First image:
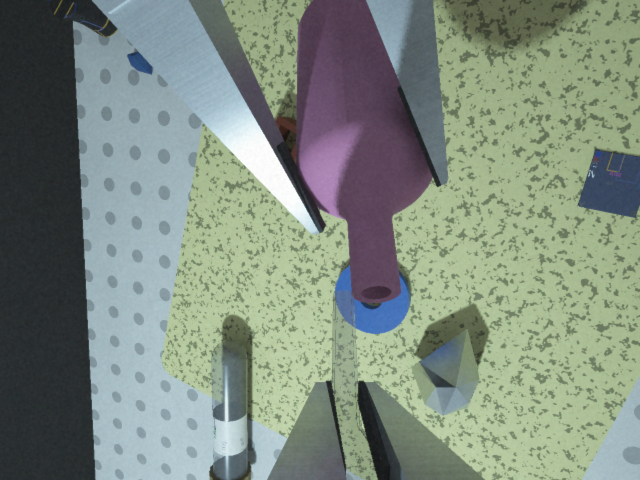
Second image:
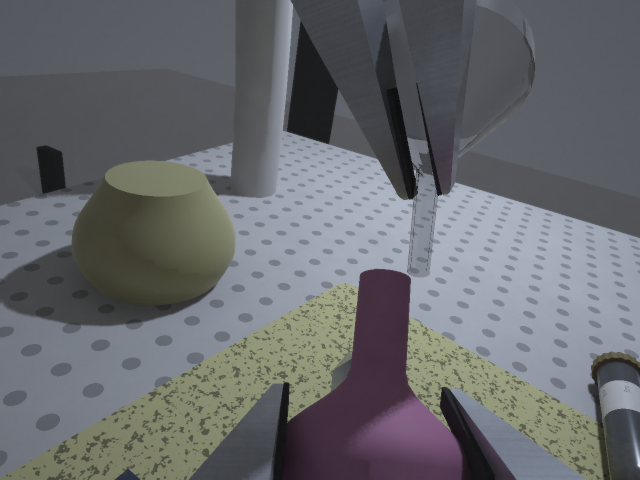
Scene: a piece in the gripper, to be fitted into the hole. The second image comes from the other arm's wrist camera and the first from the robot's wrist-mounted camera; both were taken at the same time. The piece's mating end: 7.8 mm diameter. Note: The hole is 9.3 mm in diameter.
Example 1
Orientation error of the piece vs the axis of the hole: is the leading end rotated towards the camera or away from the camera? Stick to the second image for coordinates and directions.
towards
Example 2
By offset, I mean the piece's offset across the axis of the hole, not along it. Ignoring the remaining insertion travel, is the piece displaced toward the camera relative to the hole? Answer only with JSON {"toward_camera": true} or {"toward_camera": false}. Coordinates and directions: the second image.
{"toward_camera": true}
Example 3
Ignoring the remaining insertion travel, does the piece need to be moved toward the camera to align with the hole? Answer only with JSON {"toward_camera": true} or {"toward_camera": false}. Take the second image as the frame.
{"toward_camera": false}
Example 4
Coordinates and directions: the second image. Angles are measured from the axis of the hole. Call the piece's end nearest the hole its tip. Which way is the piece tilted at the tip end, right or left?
Left
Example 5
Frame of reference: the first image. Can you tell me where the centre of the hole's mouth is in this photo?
[376, 292]
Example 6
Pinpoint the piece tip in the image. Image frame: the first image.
[343, 294]
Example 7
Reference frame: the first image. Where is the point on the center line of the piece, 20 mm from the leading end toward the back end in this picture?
[344, 360]
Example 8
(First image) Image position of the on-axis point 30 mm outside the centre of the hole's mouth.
[385, 392]
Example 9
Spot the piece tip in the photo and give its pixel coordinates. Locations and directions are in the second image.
[418, 272]
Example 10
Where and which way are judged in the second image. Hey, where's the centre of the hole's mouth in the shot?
[385, 278]
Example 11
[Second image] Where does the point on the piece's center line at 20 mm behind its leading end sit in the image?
[424, 213]
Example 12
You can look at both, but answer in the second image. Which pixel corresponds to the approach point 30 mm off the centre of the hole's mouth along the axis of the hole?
[391, 190]
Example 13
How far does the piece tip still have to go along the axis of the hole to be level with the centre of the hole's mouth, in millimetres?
0.9 mm
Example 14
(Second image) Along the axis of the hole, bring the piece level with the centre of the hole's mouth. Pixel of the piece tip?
[418, 275]
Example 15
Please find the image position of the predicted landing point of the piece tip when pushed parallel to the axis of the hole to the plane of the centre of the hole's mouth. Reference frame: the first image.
[343, 291]
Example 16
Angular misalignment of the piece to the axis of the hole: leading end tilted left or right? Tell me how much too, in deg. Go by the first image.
2° right
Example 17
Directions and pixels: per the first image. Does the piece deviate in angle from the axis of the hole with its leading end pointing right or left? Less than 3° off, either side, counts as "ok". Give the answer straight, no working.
ok
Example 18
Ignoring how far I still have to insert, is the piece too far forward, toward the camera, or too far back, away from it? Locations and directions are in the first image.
It's too far forward.
